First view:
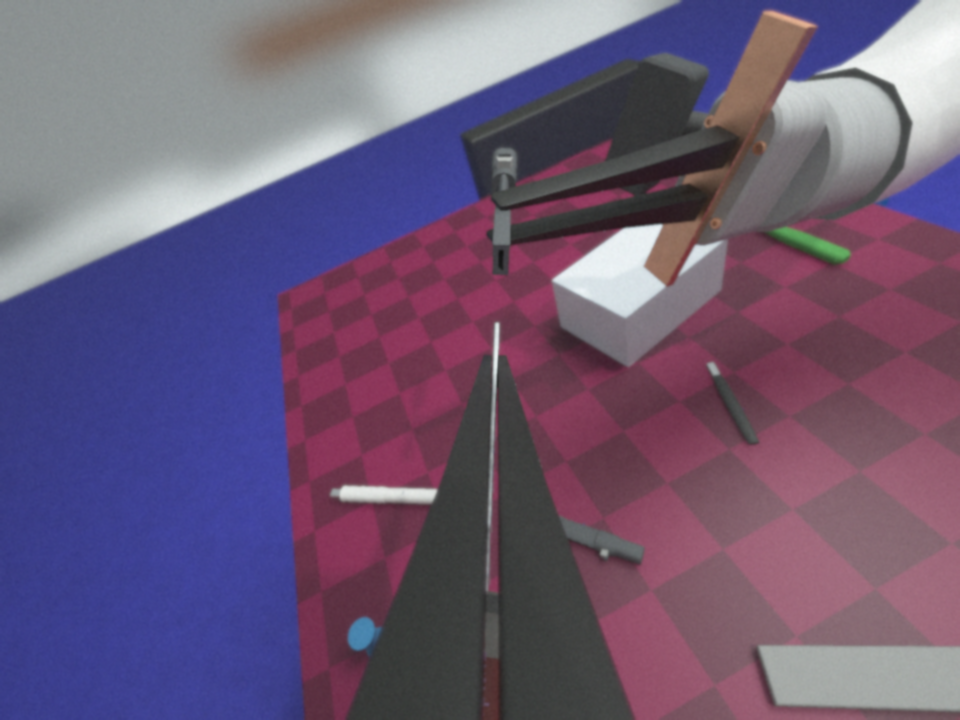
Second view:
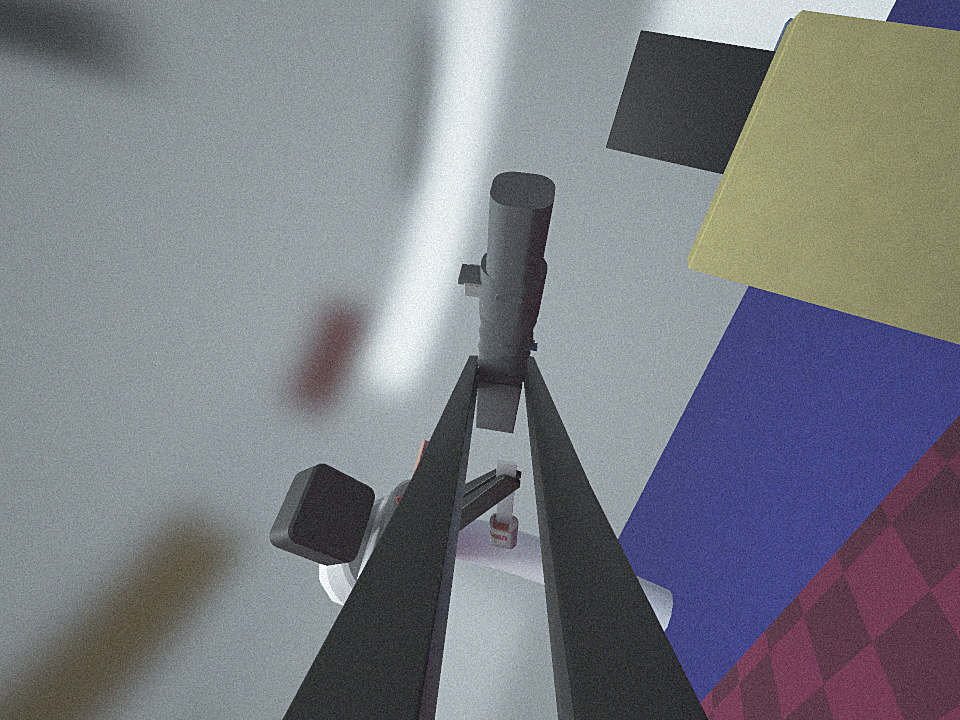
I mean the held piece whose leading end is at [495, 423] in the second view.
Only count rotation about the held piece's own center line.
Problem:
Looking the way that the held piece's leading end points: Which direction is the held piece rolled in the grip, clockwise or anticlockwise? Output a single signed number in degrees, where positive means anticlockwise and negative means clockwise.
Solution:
-7
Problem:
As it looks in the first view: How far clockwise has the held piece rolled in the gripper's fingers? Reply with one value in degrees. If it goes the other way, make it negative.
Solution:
-7
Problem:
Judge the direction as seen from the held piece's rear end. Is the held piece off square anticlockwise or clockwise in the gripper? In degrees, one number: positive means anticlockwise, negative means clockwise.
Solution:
-7
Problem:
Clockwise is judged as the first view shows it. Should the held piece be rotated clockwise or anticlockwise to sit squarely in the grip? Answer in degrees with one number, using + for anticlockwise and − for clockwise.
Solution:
-7
